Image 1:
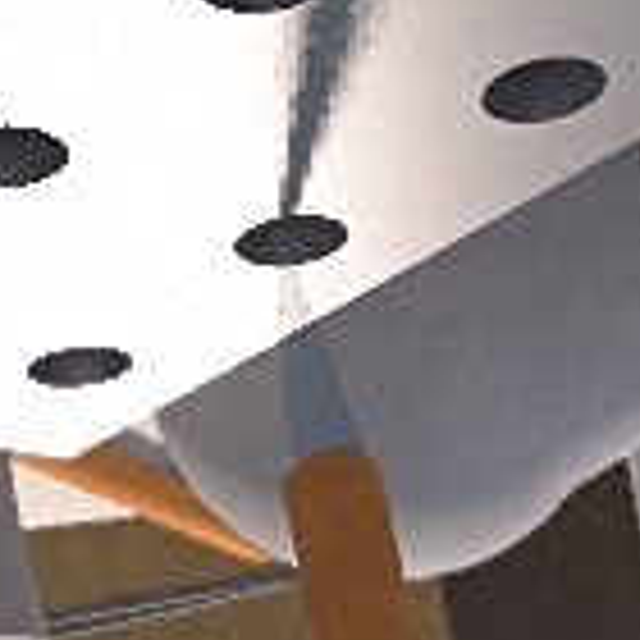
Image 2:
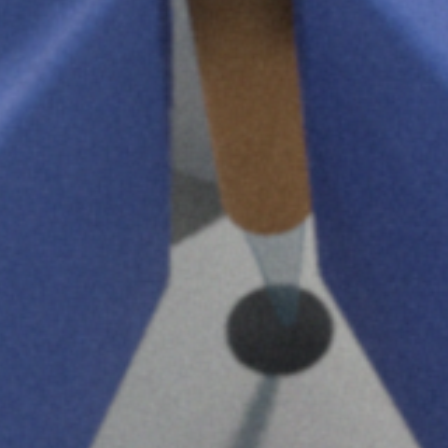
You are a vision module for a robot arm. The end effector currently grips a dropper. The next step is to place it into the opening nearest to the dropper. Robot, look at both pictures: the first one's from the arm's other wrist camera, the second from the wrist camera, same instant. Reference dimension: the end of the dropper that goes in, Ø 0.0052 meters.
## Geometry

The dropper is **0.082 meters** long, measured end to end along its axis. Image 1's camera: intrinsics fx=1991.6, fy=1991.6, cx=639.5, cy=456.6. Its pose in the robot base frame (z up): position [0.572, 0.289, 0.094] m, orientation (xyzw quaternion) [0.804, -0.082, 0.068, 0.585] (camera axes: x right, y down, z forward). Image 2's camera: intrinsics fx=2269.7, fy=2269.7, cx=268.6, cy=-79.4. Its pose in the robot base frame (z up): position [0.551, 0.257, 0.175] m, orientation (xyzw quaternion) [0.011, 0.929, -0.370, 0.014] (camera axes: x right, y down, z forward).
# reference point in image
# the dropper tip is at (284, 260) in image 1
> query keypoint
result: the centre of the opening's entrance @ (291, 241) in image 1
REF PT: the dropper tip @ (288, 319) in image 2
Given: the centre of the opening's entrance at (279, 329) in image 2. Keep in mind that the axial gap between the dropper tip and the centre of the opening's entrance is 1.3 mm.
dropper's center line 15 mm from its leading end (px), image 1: (326, 456)
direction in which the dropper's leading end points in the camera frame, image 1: [-0.25, -0.90, 0.35]
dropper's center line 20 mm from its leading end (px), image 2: (265, 165)
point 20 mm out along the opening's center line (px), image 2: (270, 164)
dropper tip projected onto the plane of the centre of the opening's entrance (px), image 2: (288, 329)
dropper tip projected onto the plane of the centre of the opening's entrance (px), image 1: (281, 243)
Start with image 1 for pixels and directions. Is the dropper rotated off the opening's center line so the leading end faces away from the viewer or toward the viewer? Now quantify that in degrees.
3 degrees away
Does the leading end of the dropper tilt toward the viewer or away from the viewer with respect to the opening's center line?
away
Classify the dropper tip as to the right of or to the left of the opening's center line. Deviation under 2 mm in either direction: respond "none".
none
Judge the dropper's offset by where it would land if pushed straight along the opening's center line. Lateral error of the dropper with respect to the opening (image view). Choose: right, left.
Left
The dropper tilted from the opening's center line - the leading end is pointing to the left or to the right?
left
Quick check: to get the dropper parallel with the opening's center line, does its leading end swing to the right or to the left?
right
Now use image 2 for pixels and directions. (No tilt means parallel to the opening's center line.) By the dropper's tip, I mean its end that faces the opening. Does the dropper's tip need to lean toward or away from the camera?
It needs to lean toward the camera.
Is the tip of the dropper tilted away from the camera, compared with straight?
Yes
